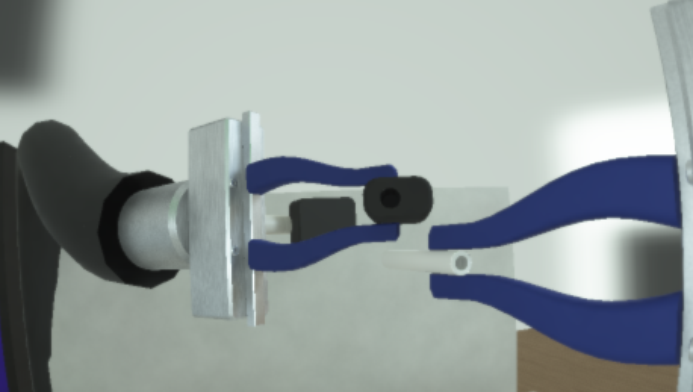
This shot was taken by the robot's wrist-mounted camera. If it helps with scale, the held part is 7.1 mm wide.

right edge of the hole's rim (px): (400, 198)
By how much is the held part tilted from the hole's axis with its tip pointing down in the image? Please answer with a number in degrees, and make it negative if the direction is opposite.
-1
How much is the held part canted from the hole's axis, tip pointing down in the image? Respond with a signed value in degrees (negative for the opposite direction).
-1
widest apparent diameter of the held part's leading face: 19 px
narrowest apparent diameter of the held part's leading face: 17 px
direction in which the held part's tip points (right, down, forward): [-0.26, -0.01, 0.97]
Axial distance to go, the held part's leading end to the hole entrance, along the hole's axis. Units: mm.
Unclear from nearly end-on: roughly 0 to 10 mm. A side view would settle it.
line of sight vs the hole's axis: 7 degrees
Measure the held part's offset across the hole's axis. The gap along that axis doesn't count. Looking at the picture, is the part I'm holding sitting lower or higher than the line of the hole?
lower
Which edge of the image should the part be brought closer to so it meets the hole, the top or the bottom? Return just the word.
top
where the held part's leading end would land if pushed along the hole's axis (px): (389, 259)
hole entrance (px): (390, 198)
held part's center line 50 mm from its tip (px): (454, 262)
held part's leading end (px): (389, 259)
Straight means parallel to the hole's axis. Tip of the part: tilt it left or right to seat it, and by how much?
Right by 24°
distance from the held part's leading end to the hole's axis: 23.7 mm
